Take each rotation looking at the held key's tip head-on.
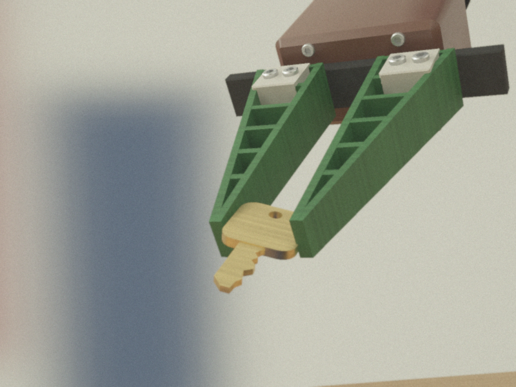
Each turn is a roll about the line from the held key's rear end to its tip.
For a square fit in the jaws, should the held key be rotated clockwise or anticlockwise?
anticlockwise
